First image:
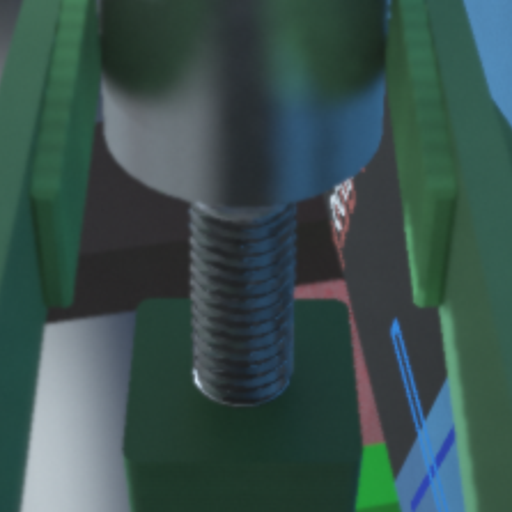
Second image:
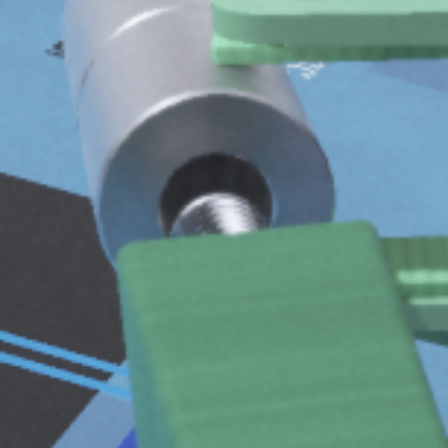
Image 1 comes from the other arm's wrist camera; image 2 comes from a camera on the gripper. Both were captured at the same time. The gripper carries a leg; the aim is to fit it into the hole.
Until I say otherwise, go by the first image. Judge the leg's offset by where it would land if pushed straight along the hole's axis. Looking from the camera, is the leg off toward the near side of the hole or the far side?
Far side
